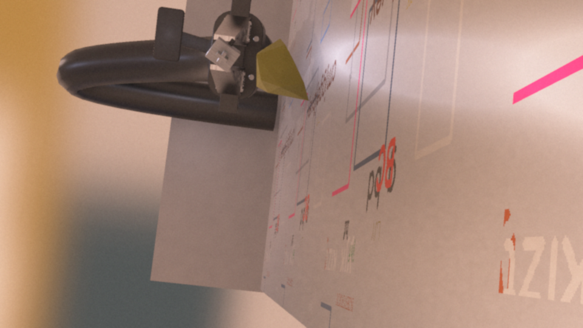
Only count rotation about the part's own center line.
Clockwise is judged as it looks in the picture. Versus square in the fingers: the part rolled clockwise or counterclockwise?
Clockwise

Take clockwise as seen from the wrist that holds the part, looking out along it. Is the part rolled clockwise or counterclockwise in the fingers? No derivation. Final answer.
Counterclockwise
